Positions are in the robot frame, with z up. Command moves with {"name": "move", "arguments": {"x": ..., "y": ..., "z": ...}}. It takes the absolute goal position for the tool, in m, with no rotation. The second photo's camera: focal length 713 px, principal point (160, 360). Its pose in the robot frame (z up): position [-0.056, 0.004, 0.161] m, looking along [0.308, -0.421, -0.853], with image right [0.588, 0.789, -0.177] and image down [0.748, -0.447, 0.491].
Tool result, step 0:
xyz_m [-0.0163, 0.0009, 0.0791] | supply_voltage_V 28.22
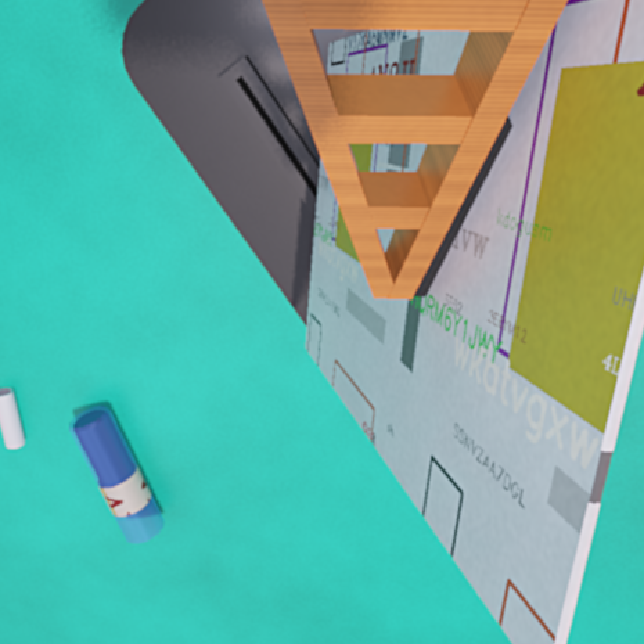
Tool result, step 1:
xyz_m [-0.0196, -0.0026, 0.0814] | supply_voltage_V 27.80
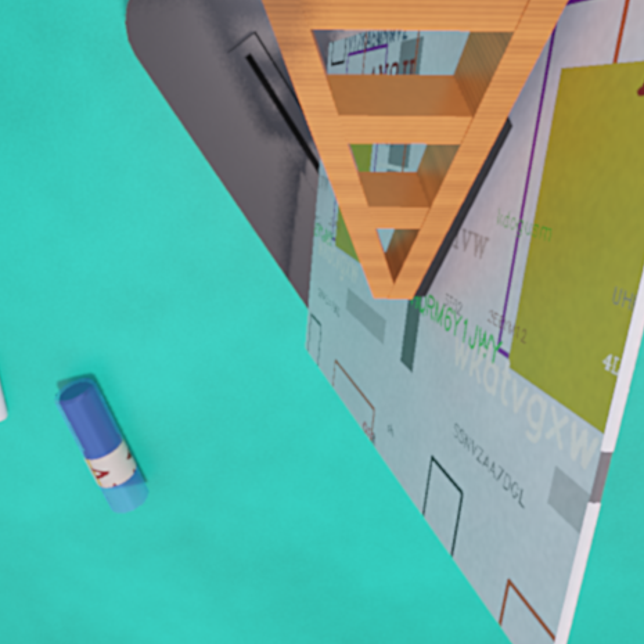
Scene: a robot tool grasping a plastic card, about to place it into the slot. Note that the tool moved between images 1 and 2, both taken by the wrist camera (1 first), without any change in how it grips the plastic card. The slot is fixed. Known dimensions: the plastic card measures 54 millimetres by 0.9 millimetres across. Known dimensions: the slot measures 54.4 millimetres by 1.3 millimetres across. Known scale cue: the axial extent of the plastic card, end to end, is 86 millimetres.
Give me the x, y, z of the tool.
[-0.0196, -0.0026, 0.0814]
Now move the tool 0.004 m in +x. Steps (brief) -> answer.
Now at [-0.0196, -0.0026, 0.0814]
Move by [0.0040, 0.0000, 0.0000]
x: -0.0196 + 0.0040 = -0.0156
y: -0.0026 + 0.0000 = -0.0026
z: 0.0814 + 0.0000 = 0.0814
=> {"name": "move", "arguments": {"x": -0.0156, "y": -0.0026, "z": 0.0814}}
